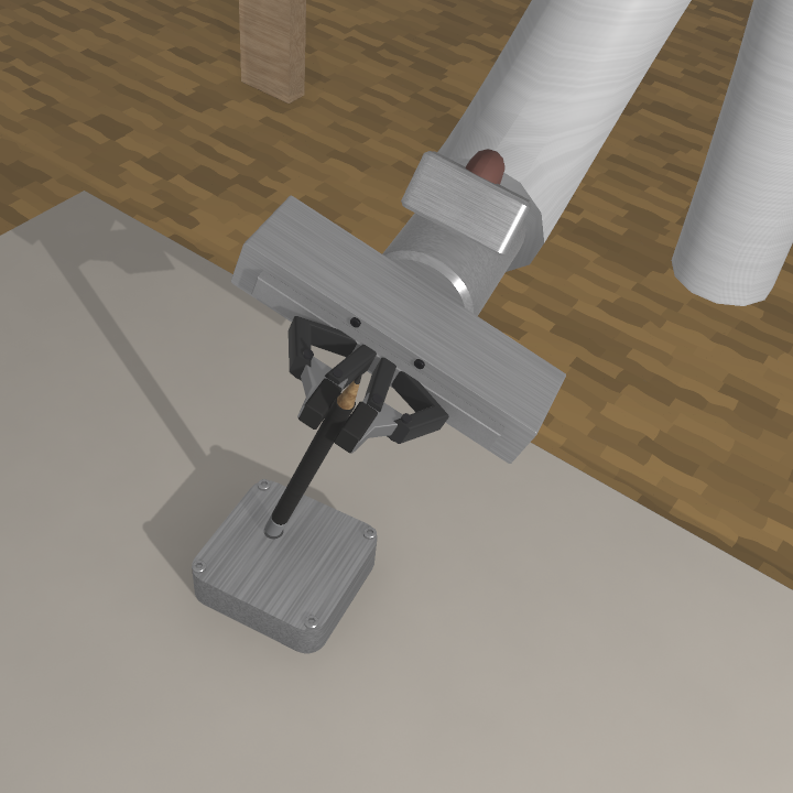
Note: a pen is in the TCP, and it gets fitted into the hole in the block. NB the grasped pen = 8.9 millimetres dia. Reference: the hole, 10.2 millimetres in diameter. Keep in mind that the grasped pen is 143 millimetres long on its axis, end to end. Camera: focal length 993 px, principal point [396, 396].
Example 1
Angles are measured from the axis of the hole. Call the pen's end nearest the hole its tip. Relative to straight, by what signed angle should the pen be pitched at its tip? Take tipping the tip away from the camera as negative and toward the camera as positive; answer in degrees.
+10.8°
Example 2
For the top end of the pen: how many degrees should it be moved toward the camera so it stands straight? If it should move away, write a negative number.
-10.8°
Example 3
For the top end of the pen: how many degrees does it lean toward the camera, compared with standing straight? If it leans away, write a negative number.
+10.8°
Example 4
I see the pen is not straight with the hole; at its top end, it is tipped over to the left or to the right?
It is tipped to the right.
